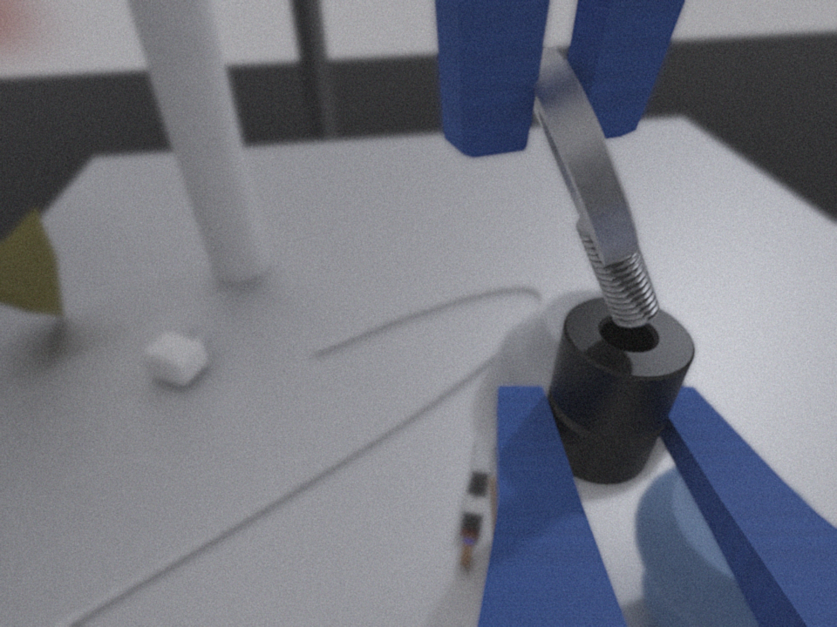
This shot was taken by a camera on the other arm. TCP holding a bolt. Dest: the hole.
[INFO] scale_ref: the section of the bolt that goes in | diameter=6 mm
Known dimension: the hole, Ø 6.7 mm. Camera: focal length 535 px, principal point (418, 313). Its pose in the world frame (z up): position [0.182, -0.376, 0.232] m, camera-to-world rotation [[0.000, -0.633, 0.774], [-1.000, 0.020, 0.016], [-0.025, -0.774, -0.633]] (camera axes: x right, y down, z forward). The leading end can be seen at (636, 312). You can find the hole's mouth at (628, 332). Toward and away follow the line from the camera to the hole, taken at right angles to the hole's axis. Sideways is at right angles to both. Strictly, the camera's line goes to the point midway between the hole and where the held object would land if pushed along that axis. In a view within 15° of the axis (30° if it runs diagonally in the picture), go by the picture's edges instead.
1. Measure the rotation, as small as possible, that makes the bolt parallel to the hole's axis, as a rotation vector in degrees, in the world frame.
[29, -4, 0]
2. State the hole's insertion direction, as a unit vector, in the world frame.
[0.00, 0.03, -1.00]
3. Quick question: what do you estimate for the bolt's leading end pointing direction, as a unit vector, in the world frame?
[-0.06, -0.46, -0.89]
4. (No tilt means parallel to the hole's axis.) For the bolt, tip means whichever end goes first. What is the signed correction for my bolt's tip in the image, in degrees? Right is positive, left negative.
-27°
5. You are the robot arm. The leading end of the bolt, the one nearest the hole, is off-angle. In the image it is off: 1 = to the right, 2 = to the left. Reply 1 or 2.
1
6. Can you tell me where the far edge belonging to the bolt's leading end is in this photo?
(639, 297)
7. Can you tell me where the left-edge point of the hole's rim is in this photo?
(602, 324)
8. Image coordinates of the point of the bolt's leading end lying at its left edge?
(613, 313)
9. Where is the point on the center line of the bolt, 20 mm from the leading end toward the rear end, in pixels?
(586, 180)
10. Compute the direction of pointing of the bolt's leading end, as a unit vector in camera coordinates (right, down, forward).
[0.48, 0.72, 0.51]
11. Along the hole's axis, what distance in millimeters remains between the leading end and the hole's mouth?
3.5 mm
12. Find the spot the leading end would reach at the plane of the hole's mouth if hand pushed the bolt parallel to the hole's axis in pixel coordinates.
(629, 333)
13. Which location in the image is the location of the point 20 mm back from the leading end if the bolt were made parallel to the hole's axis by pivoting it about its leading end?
(685, 162)
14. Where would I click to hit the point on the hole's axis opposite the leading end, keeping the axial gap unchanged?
(635, 311)
